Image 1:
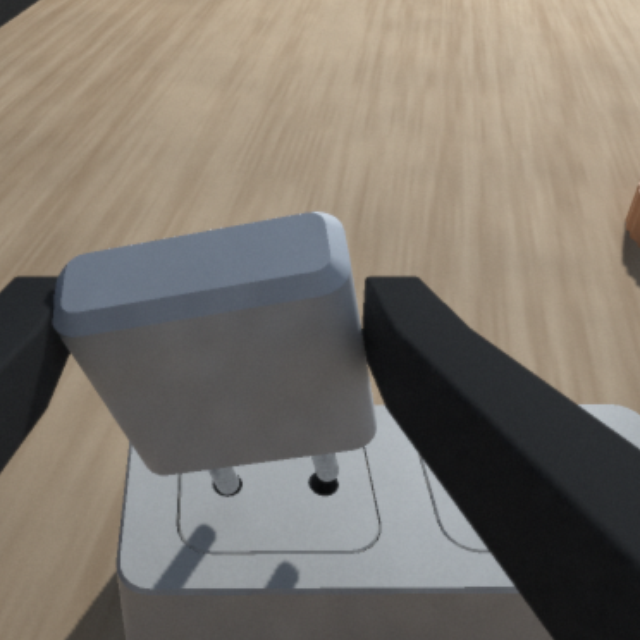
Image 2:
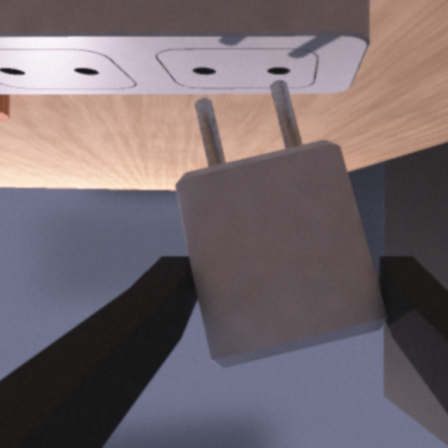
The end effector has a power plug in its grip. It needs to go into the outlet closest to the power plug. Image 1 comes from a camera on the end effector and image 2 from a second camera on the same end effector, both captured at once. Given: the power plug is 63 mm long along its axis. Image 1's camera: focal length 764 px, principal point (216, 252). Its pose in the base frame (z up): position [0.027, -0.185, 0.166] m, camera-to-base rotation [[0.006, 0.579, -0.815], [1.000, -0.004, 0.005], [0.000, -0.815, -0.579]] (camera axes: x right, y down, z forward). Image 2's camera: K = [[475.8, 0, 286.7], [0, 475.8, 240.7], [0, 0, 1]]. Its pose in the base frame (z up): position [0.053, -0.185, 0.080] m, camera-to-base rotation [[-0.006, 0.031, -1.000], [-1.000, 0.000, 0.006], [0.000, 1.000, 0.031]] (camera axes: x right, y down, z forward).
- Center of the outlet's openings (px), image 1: (275, 483)
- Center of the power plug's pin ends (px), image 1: (277, 478)
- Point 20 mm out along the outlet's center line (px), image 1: (280, 413)
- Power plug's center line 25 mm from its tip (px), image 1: (251, 411)
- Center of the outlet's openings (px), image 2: (241, 71)
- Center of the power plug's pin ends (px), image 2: (240, 92)
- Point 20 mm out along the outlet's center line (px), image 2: (241, 150)
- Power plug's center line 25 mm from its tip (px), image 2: (263, 187)
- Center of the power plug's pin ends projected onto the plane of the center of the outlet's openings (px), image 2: (240, 66)
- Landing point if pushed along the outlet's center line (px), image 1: (276, 499)
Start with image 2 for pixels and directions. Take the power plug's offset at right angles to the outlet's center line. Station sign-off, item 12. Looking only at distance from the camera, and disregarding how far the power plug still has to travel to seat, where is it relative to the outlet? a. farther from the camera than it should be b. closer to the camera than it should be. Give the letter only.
b
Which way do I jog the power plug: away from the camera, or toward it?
away
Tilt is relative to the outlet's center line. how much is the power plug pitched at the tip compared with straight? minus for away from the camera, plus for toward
-14°
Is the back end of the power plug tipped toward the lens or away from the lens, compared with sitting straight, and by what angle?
Toward the lens, 14°
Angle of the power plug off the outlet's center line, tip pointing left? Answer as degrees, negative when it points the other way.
12
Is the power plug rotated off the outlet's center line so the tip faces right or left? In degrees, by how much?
12 degrees left
